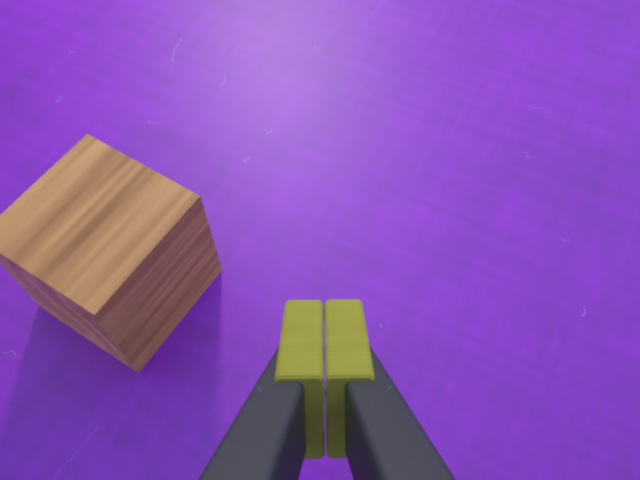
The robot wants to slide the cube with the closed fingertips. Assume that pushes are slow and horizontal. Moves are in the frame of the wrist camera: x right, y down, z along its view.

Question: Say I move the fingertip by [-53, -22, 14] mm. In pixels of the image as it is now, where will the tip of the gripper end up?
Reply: [122, 243]

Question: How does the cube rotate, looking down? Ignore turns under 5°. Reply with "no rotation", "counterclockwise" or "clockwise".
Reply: no rotation

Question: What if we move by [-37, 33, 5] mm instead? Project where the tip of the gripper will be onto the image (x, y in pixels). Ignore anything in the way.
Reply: [174, 463]

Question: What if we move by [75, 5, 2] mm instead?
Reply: [630, 352]

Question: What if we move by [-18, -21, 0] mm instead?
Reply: [249, 245]

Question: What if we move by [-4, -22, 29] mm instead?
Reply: [308, 241]
